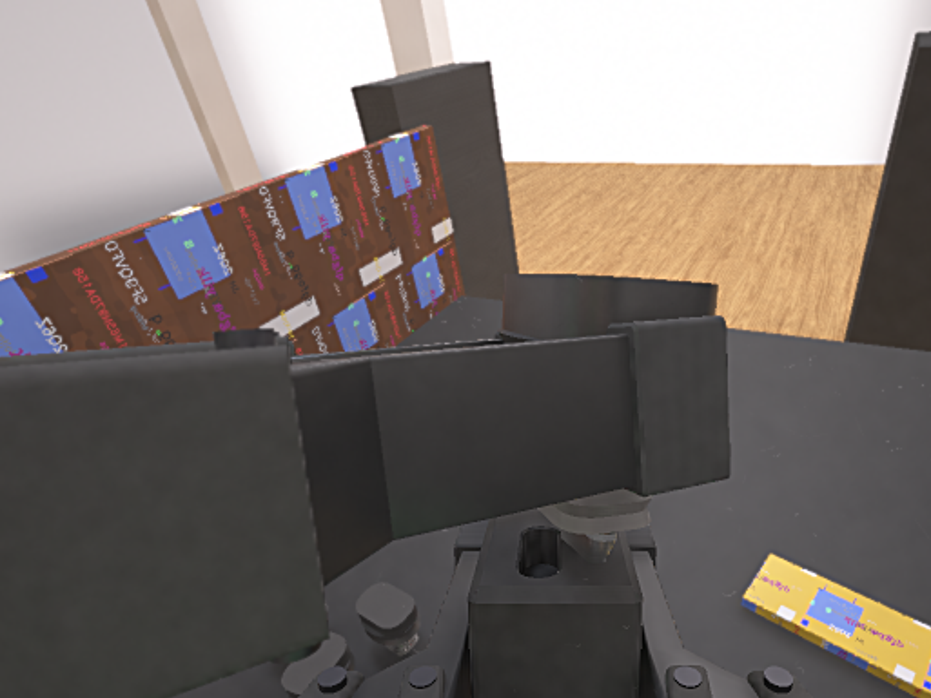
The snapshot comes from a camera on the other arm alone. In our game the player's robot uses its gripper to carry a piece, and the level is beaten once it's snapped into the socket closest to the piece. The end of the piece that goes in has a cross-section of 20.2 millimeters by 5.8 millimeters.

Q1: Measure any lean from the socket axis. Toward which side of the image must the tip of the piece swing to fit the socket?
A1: Right
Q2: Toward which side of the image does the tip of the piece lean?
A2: Left
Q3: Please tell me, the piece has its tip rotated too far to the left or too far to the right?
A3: Too far to the left.
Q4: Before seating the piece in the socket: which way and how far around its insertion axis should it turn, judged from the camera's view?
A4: clockwise 24°
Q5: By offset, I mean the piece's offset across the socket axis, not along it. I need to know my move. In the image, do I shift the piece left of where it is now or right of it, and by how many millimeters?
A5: Left of it, 8.8 mm
